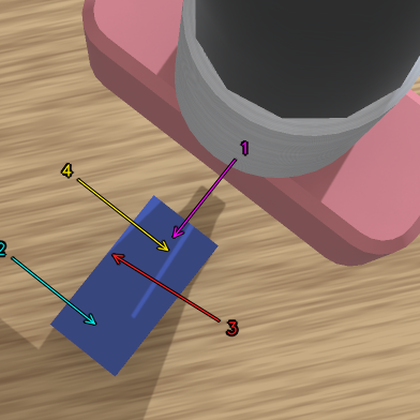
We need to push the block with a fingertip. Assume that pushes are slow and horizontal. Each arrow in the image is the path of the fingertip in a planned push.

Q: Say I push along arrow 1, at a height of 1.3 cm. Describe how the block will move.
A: It slides along with almost no turn.
